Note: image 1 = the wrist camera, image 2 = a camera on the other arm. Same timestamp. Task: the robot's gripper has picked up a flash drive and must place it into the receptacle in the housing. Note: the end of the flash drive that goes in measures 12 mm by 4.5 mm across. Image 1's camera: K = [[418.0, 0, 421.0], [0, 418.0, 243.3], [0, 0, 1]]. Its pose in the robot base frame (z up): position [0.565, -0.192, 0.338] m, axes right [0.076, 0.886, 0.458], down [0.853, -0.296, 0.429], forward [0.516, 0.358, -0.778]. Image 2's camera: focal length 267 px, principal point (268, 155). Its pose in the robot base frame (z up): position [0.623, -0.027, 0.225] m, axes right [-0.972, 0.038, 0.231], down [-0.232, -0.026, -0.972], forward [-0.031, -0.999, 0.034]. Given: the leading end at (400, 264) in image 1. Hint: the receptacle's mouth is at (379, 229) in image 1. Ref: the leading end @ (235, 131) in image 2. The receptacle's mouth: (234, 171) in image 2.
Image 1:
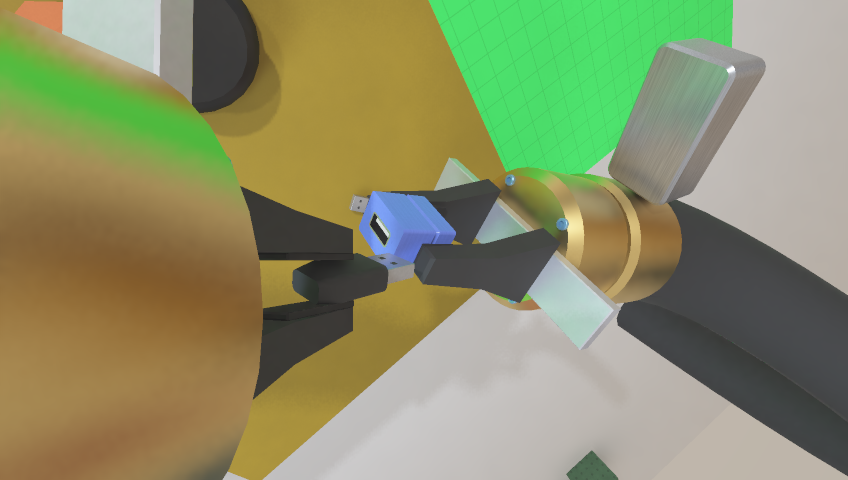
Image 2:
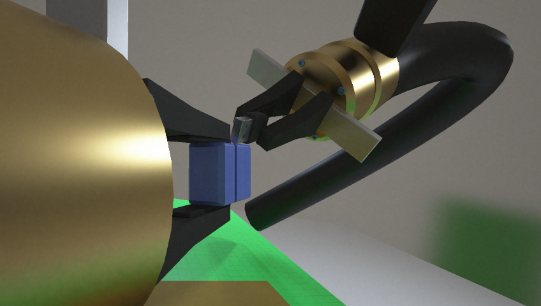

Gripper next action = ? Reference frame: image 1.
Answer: Swing the flash drive's rear end 8 degrees up in the image and 8 degrees farther from the camera, pivoting on its leading end. Turn it 21 degrees clockwise, as seen from its rear end. Shift the flash drive 11 mm up in the image and 15 mm farther from the camera. Then slide it straight in.
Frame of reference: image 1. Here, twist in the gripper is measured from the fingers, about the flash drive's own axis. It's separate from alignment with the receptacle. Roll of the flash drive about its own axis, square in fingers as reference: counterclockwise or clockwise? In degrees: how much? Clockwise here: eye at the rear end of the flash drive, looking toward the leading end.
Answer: clockwise, 17 degrees
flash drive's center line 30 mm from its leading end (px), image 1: (317, 283)
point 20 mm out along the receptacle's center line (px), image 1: (324, 226)
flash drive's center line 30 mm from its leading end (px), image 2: (259, 125)
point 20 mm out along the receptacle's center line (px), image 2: (252, 169)
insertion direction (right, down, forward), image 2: [-0.37, -0.01, -0.93]
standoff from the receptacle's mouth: 1 mm
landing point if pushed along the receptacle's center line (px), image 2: (234, 131)
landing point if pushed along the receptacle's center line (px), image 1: (404, 264)
